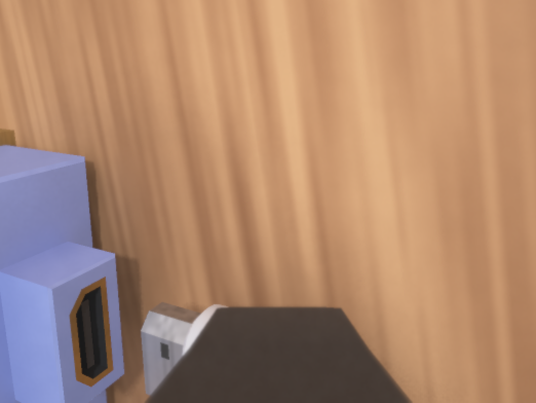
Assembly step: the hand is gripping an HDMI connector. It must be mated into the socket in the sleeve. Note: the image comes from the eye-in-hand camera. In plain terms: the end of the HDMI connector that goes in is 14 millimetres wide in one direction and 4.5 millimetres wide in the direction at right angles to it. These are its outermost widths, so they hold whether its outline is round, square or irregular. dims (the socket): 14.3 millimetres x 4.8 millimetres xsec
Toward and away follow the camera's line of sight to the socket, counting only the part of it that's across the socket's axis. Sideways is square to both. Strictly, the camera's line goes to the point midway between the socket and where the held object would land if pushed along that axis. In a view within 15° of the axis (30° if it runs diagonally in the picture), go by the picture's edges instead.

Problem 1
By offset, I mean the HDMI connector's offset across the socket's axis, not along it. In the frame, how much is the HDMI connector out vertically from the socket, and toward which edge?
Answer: 1 mm, toward the top edge
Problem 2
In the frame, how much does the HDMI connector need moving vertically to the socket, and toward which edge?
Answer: 1 mm, toward the bottom edge
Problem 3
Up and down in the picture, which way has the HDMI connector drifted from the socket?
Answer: Up
